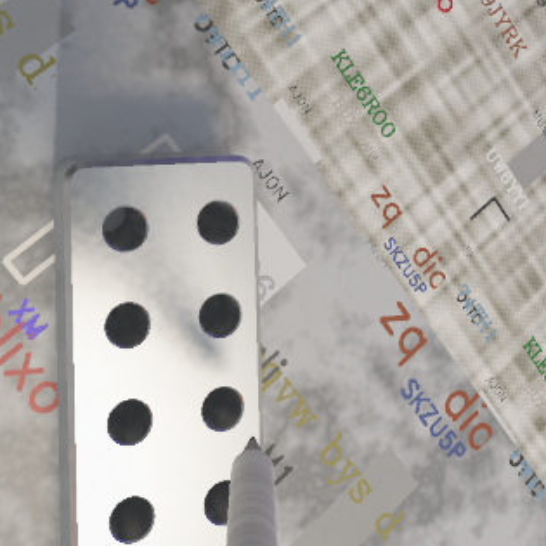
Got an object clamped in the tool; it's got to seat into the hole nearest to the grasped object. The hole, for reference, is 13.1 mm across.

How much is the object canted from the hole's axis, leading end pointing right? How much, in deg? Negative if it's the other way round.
18
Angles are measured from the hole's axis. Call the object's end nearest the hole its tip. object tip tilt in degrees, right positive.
18
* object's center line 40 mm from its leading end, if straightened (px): (306, 504)
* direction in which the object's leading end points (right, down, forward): [0.01, 0.01, 1.00]
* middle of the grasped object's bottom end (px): (252, 438)
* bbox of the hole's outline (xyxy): [203, 388, 242, 430]
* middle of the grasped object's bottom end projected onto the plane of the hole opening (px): (226, 405)
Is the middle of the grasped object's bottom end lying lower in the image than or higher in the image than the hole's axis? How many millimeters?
higher, 0.8 mm
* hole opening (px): (223, 409)
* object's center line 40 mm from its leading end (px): (252, 510)
